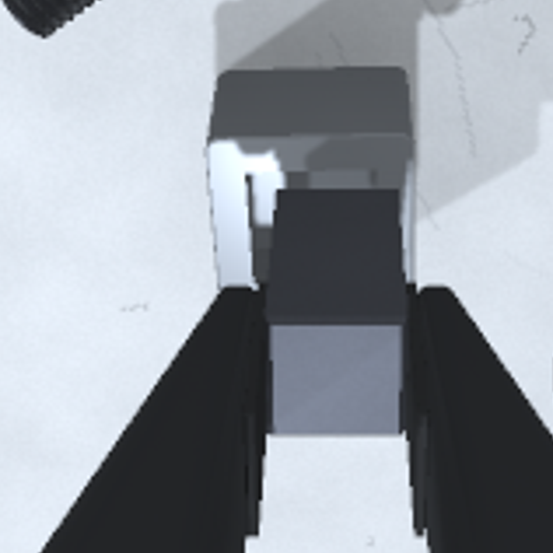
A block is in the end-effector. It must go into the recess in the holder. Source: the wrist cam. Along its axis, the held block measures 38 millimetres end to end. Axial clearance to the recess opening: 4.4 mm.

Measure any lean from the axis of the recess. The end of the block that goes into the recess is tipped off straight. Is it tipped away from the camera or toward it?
away
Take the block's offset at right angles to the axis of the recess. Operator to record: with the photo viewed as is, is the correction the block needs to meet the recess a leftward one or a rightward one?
Leftward
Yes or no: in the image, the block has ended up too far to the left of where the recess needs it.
No
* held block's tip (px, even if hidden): [337, 241]
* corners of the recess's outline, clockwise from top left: [245, 172], [376, 169], [378, 280], [253, 283]
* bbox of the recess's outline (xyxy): [245, 169, 378, 283]
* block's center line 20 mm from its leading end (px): [336, 309]
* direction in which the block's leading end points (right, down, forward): [0.00, -0.53, 0.85]
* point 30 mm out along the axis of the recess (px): [310, 342]
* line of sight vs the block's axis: 27°
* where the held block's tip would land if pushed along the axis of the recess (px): [337, 226]
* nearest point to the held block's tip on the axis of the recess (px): [312, 243]
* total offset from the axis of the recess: 3.6 mm
